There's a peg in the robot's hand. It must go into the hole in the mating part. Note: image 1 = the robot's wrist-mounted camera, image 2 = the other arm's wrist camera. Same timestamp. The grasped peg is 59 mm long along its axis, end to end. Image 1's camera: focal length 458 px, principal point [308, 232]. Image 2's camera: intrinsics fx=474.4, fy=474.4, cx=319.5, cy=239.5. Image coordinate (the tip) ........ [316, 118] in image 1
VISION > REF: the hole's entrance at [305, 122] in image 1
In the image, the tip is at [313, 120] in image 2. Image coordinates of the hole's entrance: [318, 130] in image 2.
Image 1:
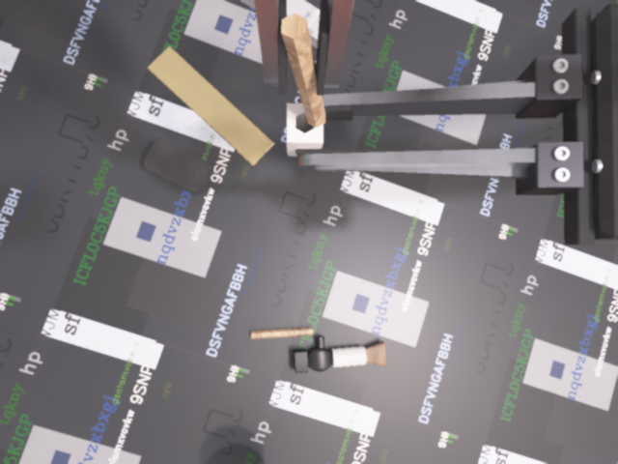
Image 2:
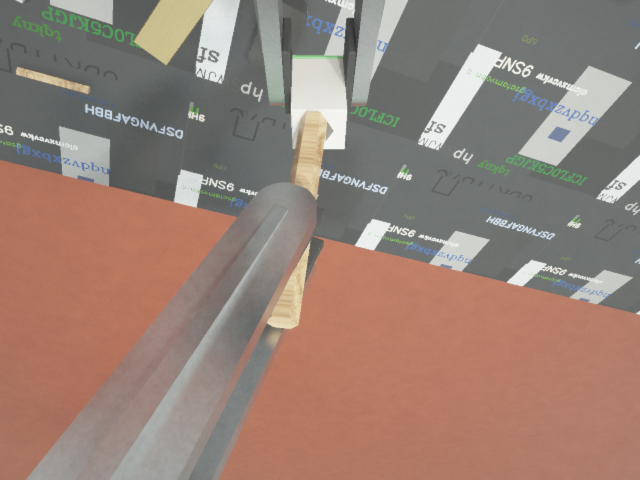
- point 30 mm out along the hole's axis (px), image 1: [306, 97]
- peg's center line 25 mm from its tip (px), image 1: [309, 88]
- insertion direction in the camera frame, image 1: [-0.03, 0.04, 1.00]
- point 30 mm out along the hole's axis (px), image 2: [320, 210]
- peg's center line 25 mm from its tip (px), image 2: [301, 193]
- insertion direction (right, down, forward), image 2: [-0.02, -0.80, 0.61]
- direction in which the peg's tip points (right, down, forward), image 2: [0.11, -0.87, 0.48]
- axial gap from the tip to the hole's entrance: 0.9 mm
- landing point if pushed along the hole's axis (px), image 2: [313, 118]
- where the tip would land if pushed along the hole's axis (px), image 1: [316, 119]
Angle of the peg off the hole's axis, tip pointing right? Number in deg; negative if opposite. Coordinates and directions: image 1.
9
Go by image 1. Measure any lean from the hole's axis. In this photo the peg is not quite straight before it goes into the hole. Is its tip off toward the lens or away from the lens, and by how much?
Toward the lens, 7°
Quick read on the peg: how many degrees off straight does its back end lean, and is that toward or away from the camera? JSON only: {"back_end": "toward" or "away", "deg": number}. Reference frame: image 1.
{"back_end": "away", "deg": 7}
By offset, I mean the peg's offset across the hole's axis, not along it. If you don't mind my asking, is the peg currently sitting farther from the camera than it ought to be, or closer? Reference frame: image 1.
farther
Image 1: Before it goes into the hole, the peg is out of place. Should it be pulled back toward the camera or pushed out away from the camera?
Pulled back
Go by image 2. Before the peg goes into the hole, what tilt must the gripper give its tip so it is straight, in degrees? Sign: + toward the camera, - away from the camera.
-8°
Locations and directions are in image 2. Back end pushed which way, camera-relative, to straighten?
Toward the camera.
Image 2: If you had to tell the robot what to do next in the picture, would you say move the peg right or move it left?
I'd say move it right.
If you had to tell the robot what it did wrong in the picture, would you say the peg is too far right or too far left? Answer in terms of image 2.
I'd say it's too far left.
